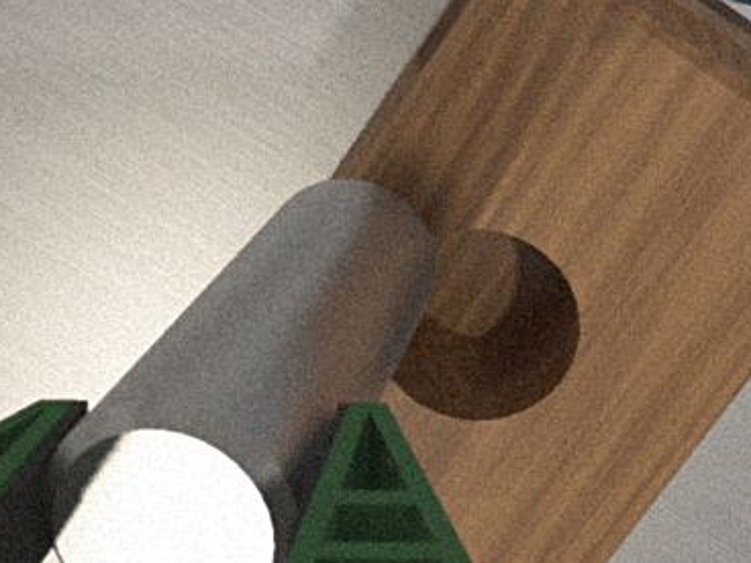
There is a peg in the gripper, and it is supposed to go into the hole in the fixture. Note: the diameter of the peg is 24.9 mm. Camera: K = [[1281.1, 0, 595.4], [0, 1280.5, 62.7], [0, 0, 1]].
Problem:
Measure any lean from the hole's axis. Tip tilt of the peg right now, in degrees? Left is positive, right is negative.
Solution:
-5.2°
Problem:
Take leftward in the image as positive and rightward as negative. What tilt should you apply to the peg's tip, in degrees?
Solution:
5.2°
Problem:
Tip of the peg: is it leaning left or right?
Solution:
Right.
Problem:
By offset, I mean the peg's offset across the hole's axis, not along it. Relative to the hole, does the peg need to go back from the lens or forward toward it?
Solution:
Back from the lens, 5.6 mm.
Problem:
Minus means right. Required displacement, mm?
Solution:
-19.8 mm
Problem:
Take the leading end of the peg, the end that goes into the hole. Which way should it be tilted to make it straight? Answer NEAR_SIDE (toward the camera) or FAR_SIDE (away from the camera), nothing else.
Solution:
FAR_SIDE
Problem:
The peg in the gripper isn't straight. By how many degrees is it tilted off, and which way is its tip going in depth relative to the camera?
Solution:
2.2°, tip toward the camera
